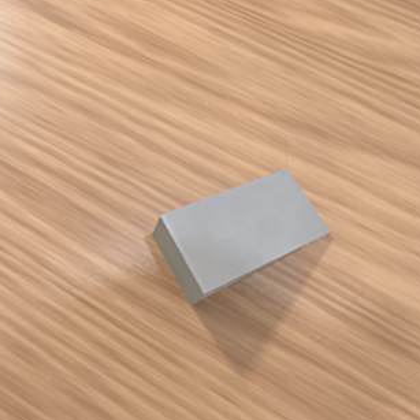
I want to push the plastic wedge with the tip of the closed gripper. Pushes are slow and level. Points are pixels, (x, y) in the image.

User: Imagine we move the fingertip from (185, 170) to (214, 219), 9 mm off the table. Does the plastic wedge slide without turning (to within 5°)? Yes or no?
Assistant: Yes

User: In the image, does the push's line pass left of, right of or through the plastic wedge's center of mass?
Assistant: Through it

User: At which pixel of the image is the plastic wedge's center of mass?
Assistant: (226, 237)

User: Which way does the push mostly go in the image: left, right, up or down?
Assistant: down
